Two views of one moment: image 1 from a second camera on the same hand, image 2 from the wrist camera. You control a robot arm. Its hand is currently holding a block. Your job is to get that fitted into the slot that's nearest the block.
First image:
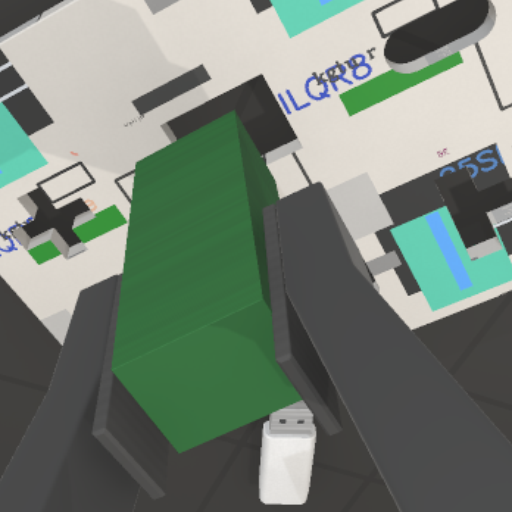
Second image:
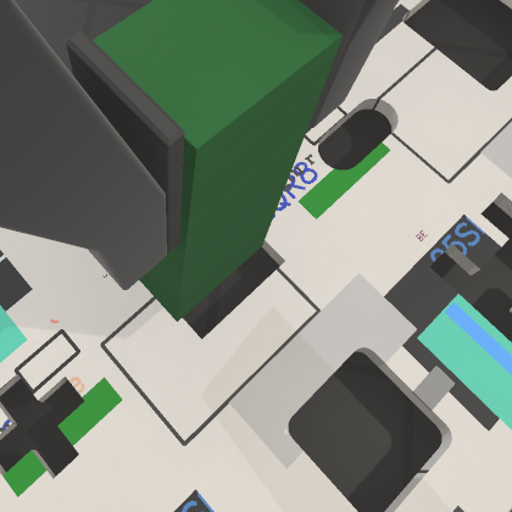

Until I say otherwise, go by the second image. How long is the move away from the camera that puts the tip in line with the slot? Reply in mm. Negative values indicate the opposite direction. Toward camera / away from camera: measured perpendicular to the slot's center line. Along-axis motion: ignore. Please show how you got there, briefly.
The second image: tip at [189, 250], slot at [212, 264]
The first image: tip at [206, 171], slot at [232, 136]
Let g be the gap along the axis, d the offset away from the second image's camera, and s the offset to the right in the second image
s ≈ -5.6 mm
In the second image it looks 2.0 mm out along the axis: 0.27 g + 0.96 d + 0.06 s = 2.0
In the first image it looks 7.5 mm out along the axis: 0.46 g - 0.81 d + 0.38 s = 7.5
Solving: g = 16.9 mm, d = -2.3 mm
Answer: 2.3

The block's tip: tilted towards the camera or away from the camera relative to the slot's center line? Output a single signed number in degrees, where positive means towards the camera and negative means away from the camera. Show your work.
Tip at [189, 250]
50 mm back along its center line: [205, 130]
If it were straight, that would be at [198, 152]
The difference has a component of 23.4 px away from the camera
At about 5.99 px/mm, that's 23.4 / 5.99 = 3.9 mm
Its back end leans asin(3.9 / 50) = 4° that way, so its tip points towards the camera
Answer: 4

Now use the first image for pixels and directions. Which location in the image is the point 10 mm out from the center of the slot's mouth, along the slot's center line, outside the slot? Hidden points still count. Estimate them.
[232, 156]

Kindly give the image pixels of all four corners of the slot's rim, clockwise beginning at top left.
[160, 125], [261, 73], [303, 147], [205, 194]

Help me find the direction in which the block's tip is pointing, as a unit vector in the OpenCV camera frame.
[-0.04, -0.50, 0.87]

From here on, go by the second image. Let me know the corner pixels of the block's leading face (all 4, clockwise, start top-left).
[115, 254], [200, 185], [262, 245], [177, 322]

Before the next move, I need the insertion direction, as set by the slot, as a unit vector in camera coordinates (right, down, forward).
[-0.01, 0.43, 0.90]

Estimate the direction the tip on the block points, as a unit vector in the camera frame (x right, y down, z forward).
[-0.03, 0.49, 0.87]

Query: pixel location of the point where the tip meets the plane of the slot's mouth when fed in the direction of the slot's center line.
[187, 270]

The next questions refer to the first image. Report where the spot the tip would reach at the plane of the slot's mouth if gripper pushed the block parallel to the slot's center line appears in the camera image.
[207, 136]

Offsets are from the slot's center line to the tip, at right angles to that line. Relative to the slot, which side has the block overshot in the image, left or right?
Left
